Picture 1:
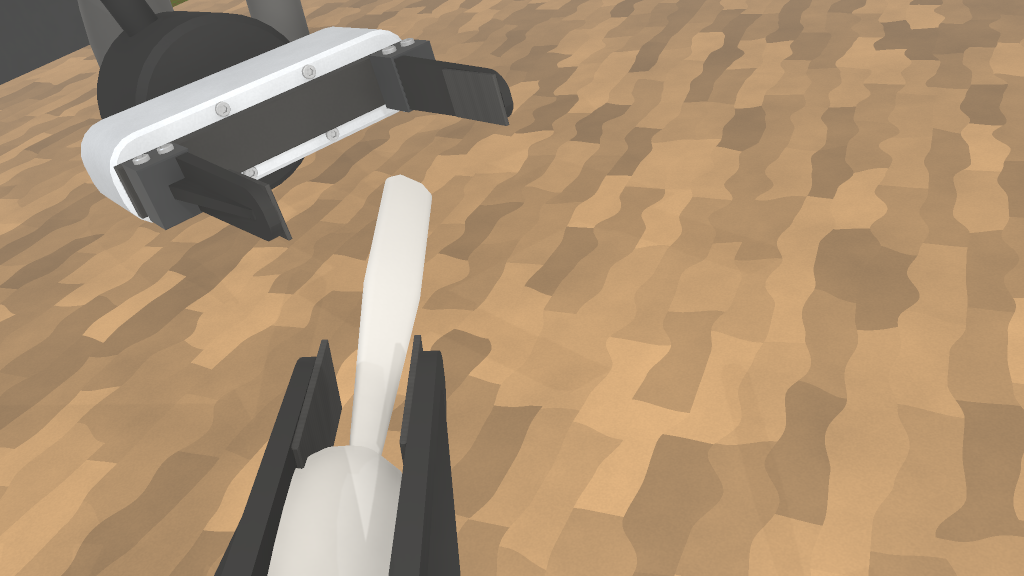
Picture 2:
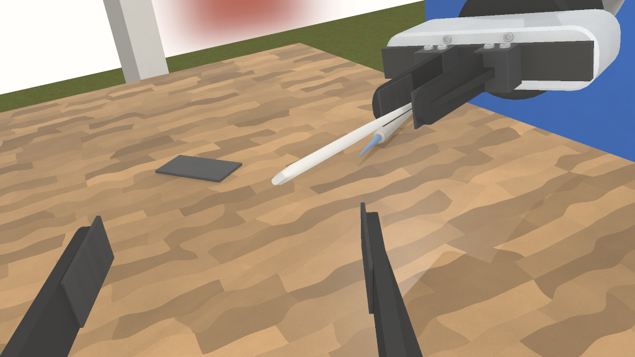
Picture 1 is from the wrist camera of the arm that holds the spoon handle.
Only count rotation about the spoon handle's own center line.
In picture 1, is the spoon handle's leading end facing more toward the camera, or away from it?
Away

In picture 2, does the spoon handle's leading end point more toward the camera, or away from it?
Toward

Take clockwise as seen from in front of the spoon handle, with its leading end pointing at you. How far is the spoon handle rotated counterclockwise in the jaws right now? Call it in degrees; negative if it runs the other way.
+30

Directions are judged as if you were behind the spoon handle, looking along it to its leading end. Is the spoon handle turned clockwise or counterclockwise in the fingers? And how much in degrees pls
Clockwise, 30 degrees

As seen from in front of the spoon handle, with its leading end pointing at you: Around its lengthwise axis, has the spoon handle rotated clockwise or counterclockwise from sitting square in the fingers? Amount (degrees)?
Counterclockwise, 30 degrees

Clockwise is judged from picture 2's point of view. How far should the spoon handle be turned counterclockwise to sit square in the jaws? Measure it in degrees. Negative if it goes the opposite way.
-30
